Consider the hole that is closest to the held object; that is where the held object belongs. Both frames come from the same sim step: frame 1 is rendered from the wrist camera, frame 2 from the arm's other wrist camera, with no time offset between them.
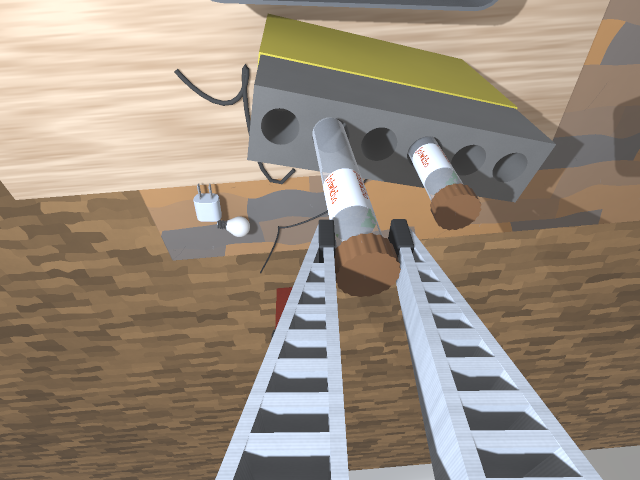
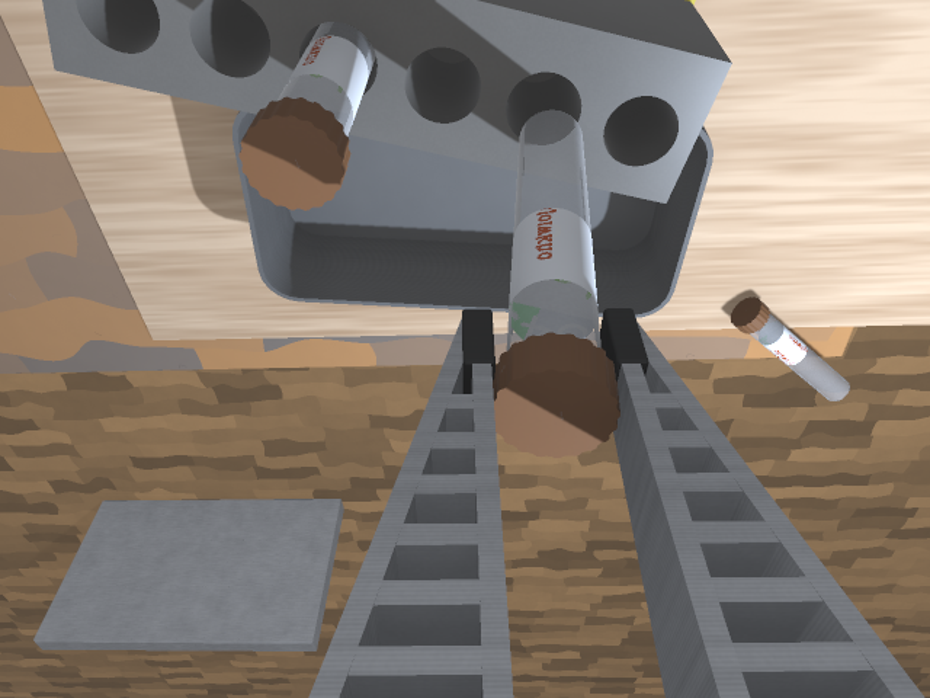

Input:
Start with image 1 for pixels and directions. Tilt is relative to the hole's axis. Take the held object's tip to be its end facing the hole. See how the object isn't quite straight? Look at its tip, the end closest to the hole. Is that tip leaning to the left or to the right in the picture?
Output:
Left
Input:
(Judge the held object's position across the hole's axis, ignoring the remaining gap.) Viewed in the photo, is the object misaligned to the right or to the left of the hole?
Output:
Left
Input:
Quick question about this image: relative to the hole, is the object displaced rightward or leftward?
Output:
It's displaced leftward.
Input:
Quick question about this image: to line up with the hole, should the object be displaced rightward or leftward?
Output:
It should be displaced rightward.
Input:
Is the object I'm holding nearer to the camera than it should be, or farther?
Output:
It's nearer than it should be.
